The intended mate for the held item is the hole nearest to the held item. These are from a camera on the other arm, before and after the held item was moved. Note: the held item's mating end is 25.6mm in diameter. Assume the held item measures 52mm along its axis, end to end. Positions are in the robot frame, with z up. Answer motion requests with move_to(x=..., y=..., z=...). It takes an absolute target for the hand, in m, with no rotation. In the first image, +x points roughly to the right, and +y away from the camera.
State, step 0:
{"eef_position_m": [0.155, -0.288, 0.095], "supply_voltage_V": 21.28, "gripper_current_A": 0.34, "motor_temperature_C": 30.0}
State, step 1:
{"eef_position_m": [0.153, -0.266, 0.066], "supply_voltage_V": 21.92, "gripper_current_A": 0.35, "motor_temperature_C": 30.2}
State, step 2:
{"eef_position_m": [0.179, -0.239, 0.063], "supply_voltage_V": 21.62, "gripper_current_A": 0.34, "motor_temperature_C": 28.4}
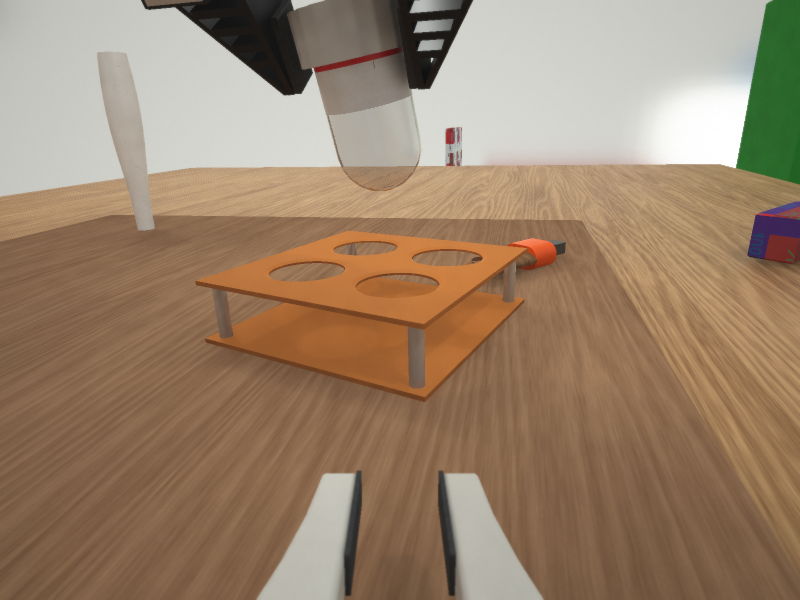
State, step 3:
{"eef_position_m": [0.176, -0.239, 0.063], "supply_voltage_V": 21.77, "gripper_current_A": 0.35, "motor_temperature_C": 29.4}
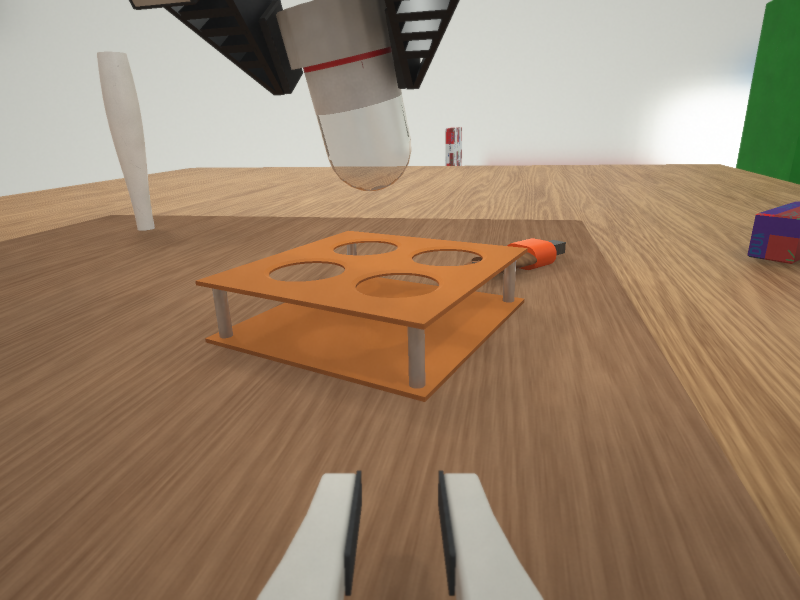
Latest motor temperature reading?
29.4 C

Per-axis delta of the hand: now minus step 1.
[0.023, 0.027, -0.003]
